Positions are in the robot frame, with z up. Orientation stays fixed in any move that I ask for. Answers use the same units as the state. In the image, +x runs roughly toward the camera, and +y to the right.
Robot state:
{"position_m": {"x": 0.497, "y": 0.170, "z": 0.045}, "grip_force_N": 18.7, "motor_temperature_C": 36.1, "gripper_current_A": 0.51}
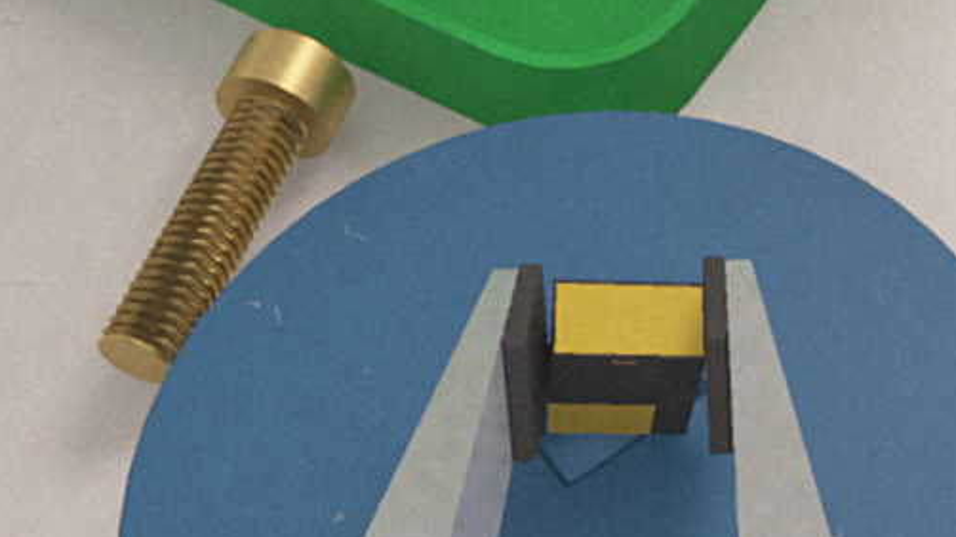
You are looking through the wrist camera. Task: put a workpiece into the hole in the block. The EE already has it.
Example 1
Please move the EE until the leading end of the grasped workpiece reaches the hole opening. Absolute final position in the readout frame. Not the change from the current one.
{"x": 0.496, "y": 0.169, "z": 0.043}

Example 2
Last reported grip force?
18.7 N
